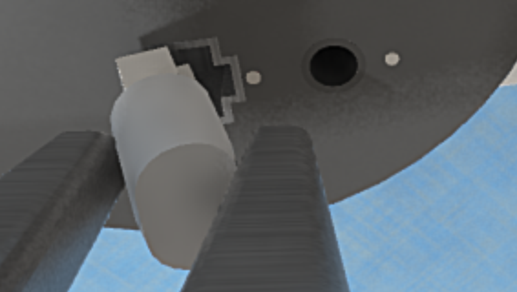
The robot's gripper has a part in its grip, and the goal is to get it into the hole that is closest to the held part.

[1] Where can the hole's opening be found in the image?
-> (191, 85)

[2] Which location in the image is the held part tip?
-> (150, 89)

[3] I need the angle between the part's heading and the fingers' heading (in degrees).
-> 29.0°

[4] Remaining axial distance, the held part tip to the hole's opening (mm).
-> 3 mm

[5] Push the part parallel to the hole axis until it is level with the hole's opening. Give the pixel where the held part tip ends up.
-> (152, 78)

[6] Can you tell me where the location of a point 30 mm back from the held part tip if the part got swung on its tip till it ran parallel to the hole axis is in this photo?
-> (119, 219)

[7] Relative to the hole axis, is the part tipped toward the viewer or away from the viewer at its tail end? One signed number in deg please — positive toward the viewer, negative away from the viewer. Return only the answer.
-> +8.9

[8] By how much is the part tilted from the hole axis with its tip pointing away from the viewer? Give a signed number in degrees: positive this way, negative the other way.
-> +8.9

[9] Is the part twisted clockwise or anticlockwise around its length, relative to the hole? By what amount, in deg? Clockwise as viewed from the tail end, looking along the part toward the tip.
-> Anticlockwise, 0.7°
